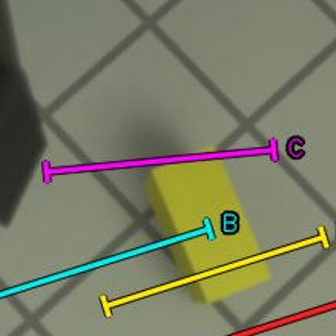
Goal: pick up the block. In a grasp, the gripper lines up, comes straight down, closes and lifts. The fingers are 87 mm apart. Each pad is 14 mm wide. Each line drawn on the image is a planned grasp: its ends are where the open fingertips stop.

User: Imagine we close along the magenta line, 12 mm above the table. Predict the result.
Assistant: A finger catches its edge, and pushes it aside.
